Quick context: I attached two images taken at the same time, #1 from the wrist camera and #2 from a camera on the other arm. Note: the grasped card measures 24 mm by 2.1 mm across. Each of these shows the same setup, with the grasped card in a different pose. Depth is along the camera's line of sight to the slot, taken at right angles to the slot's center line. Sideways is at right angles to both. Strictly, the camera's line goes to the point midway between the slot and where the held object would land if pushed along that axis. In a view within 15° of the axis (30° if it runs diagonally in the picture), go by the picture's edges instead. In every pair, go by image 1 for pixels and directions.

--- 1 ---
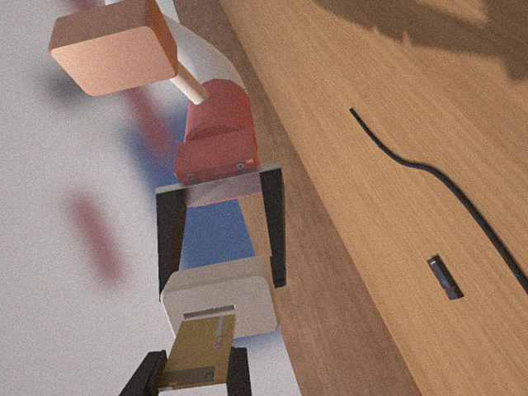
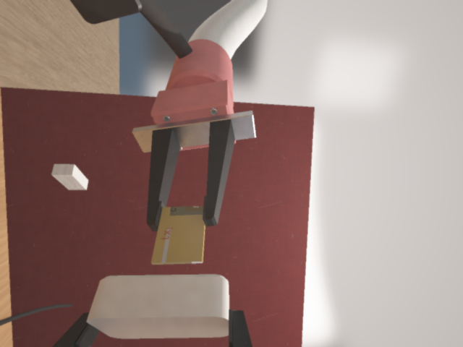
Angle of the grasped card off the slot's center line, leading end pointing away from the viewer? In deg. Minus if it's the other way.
0.0

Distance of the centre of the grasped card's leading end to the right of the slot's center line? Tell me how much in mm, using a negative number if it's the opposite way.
0.6

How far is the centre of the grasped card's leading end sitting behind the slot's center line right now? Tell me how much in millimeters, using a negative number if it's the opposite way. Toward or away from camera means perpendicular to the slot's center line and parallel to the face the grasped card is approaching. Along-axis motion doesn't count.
-4.4
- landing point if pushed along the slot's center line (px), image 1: (212, 304)

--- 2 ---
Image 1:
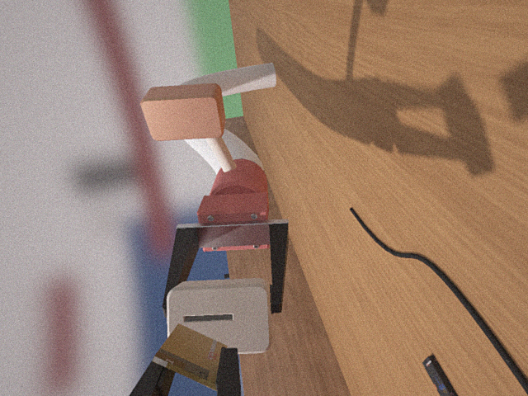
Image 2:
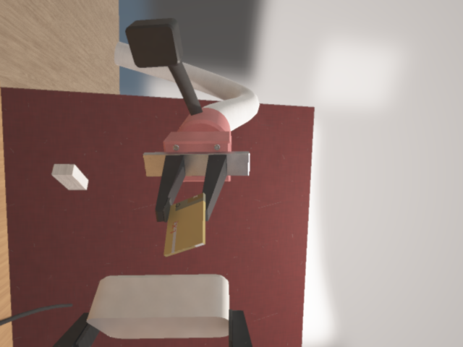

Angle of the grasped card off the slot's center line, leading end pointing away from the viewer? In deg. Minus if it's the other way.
1.8

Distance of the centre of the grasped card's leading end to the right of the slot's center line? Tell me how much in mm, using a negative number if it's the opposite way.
2.0

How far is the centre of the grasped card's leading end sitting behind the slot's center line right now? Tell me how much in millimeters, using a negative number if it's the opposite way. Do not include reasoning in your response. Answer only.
0.9
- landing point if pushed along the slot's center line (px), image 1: (210, 321)
